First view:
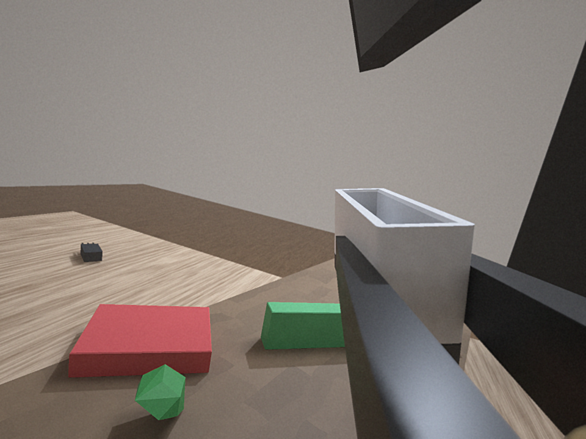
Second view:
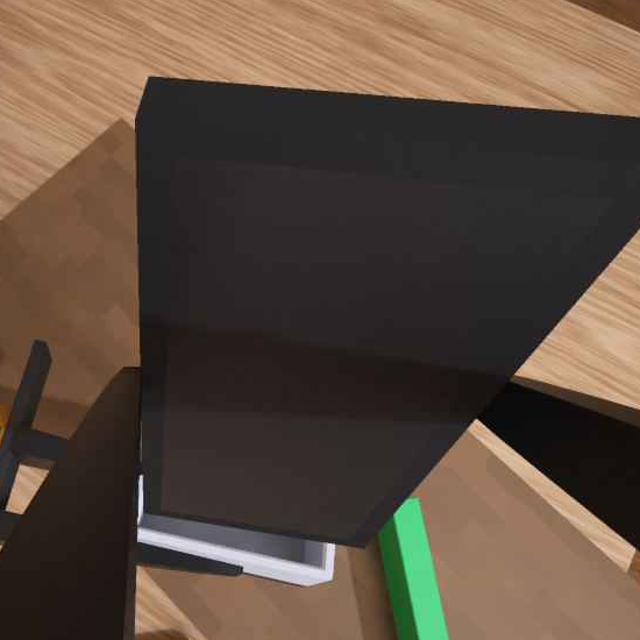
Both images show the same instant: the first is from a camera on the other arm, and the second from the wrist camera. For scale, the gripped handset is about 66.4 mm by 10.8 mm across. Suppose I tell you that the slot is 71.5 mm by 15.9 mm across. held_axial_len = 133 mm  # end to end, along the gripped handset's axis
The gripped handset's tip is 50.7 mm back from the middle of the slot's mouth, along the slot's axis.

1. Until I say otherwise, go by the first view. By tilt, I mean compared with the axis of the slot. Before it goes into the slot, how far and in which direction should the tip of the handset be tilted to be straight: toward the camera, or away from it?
6° toward the camera
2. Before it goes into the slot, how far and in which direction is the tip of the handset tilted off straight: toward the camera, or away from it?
6° away from the camera
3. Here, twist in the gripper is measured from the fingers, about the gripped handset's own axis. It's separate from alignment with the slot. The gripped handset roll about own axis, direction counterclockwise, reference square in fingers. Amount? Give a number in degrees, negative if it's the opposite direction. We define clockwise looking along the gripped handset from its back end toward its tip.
-9
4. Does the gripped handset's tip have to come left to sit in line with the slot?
yes
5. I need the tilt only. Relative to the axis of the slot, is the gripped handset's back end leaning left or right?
left
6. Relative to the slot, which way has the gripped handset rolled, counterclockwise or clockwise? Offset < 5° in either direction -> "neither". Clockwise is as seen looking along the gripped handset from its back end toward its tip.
neither
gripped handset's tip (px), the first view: (401, 48)
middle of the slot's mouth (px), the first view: (381, 201)
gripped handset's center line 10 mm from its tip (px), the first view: (397, 14)
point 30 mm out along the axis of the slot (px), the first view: (385, 114)
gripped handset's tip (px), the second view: (252, 513)
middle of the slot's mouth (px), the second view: (231, 525)
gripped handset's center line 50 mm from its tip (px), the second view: (281, 434)
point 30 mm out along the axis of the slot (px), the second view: (244, 511)
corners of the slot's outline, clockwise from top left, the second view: (146, 486), (325, 525), (322, 567), (137, 526)
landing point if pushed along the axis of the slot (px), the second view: (230, 537)
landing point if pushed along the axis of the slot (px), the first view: (393, 200)
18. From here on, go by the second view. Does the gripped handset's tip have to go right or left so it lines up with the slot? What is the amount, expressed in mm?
right, 0.9 mm
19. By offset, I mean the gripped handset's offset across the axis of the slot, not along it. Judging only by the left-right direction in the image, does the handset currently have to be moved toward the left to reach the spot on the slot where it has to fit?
No
